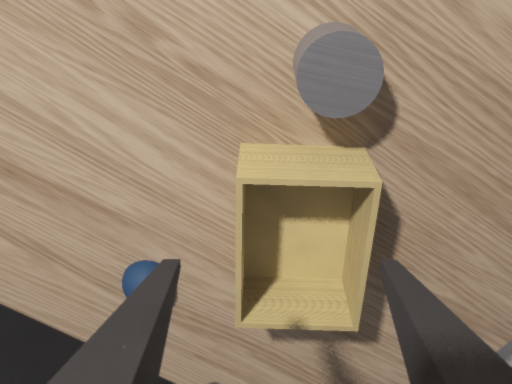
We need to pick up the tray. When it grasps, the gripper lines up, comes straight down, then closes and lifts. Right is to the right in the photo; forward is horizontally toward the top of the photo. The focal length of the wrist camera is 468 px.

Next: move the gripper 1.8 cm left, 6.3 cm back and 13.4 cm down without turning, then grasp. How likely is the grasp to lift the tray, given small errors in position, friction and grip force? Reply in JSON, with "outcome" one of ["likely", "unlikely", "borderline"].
{"outcome": "likely"}

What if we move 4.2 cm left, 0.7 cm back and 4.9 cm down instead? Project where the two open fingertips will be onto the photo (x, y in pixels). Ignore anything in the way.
(113, 214) and (270, 215)

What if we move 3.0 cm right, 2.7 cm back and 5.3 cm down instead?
(259, 246) and (410, 246)

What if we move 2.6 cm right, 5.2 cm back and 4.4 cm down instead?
(250, 294) and (399, 295)

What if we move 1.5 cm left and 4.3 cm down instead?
(164, 208) and (327, 208)

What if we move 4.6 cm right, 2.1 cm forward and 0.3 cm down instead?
(301, 214) and (510, 214)

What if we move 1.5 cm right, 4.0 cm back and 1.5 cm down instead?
(225, 315) and (395, 316)

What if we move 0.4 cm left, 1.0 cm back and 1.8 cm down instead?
(180, 257) and (358, 258)
